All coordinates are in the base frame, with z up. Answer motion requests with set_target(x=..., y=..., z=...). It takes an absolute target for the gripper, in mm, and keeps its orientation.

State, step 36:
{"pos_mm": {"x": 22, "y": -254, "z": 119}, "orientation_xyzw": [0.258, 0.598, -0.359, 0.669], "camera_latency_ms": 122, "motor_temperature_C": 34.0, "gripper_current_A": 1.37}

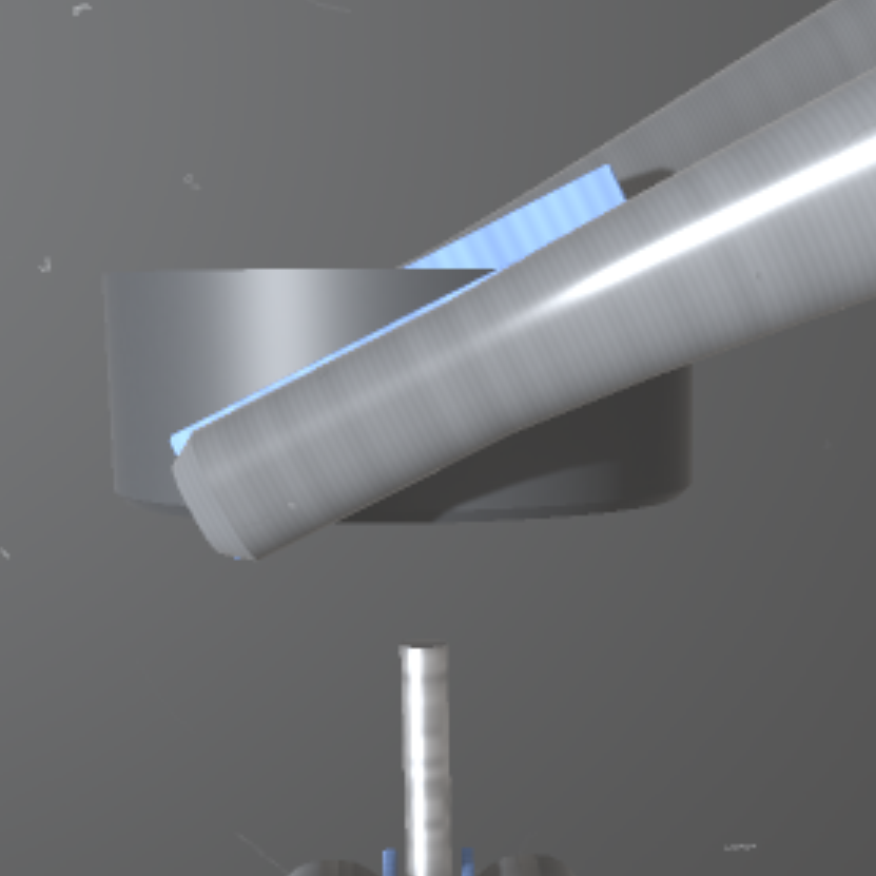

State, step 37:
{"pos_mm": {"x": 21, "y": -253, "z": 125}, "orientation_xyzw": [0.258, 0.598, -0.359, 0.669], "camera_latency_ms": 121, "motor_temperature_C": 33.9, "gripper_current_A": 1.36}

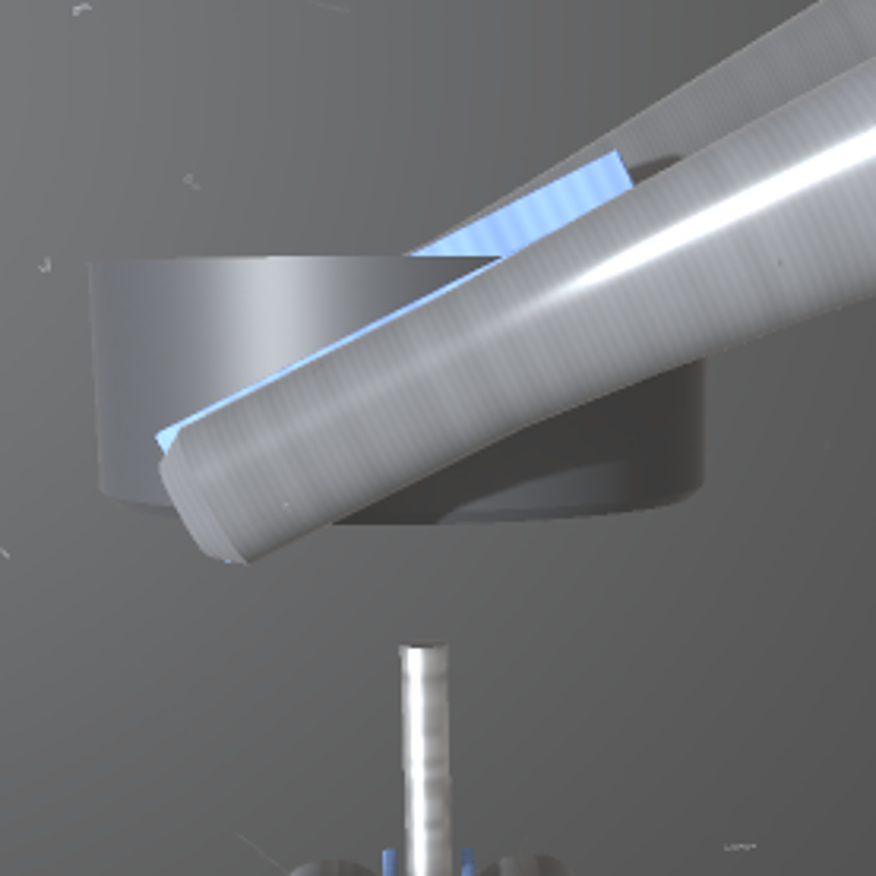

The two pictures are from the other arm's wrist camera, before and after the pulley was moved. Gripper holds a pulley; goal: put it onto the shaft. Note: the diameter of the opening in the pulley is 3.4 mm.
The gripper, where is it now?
{"x": 21, "y": -253, "z": 125}
